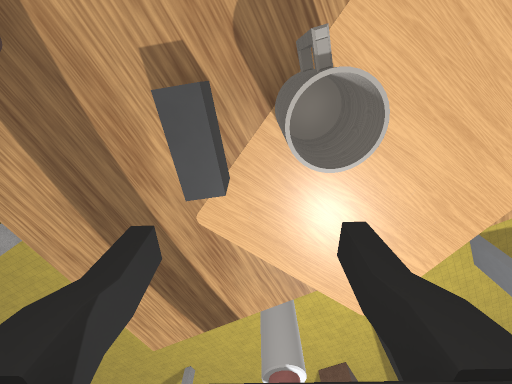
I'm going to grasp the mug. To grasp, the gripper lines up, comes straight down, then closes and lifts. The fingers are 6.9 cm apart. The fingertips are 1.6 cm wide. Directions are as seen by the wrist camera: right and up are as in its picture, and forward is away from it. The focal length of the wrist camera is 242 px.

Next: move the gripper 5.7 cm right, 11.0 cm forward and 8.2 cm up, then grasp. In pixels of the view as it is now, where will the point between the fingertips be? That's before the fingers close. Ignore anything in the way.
[320, 117]

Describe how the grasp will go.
A finger hits the mug on the way in.

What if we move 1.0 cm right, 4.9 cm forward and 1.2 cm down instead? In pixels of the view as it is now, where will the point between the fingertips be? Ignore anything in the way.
[268, 244]

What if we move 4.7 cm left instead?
[126, 241]

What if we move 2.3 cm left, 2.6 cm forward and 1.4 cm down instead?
[202, 260]

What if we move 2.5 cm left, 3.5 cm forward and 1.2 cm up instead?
[202, 205]
